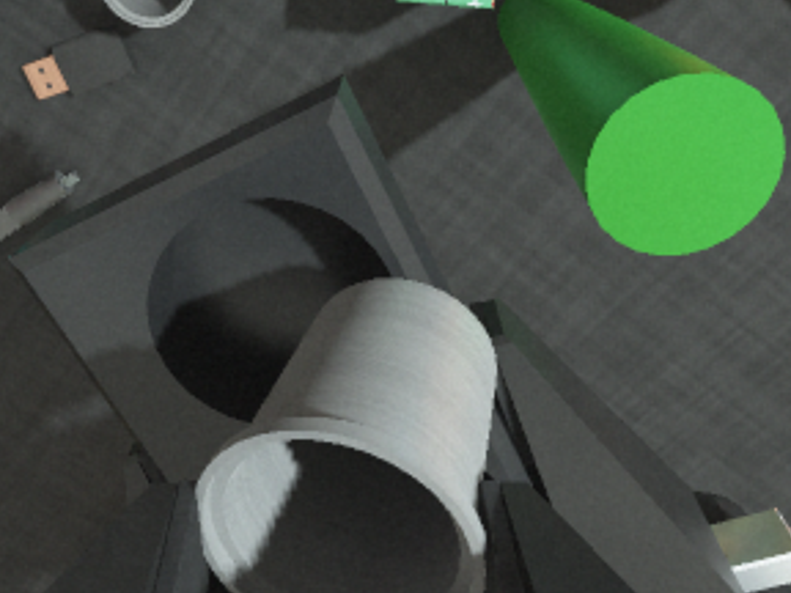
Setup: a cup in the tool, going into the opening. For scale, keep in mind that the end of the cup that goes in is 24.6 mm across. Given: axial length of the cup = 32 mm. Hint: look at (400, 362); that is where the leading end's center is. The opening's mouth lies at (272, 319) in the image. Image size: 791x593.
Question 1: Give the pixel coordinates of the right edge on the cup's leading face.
(494, 386)
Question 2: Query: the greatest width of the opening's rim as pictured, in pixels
255
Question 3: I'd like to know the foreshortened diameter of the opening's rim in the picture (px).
225
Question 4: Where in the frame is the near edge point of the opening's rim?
(284, 199)
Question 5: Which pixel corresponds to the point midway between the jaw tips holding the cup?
(338, 526)
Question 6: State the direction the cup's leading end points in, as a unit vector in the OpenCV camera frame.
[0.27, -0.47, 0.84]
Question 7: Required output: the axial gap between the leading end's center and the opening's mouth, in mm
3.5
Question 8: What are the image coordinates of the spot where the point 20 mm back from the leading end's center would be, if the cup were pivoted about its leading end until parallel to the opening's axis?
(401, 455)
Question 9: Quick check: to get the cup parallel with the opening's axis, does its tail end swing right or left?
right
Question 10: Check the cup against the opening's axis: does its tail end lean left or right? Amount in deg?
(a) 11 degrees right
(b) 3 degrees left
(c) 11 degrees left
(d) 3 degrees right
c
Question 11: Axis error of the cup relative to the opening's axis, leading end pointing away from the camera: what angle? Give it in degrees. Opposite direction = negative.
-7
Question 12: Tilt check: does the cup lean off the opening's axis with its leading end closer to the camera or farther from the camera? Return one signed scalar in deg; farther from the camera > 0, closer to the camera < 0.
-7
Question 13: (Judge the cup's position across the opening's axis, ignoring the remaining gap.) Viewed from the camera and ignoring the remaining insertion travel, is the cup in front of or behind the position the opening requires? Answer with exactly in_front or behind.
behind
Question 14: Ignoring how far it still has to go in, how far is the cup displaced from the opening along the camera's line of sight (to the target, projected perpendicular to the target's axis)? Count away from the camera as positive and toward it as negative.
+1.8 mm
